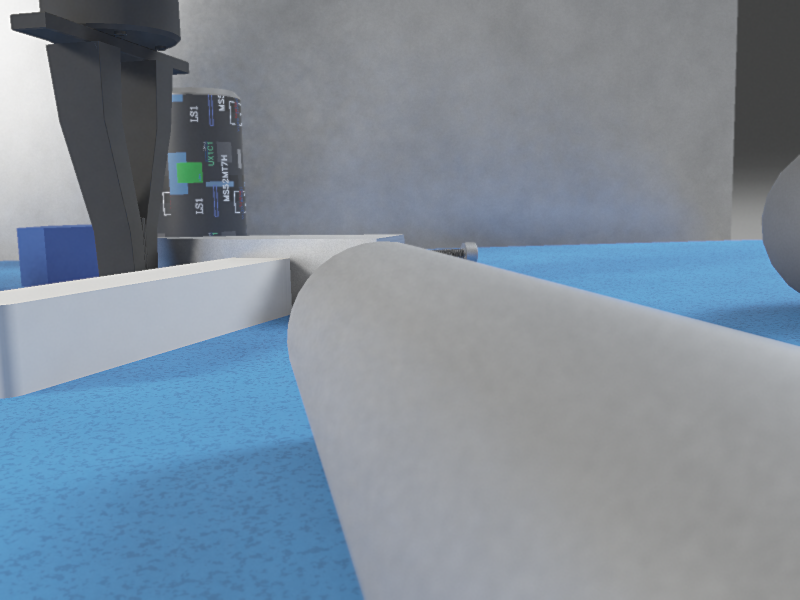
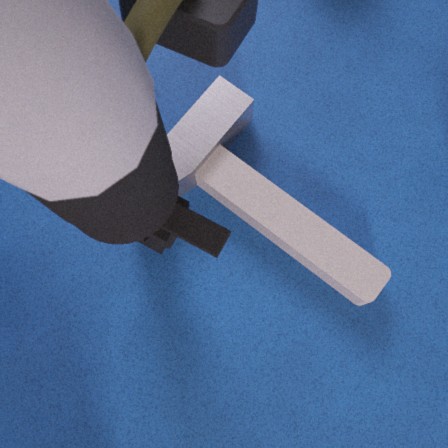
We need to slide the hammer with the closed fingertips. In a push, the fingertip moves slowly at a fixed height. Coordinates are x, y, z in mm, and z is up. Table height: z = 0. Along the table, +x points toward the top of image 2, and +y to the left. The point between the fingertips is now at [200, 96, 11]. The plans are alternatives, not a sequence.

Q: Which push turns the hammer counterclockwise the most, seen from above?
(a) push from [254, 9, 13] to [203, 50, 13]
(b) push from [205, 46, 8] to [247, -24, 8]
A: (b)

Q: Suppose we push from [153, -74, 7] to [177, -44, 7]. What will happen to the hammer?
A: It slides along with almost no turn.
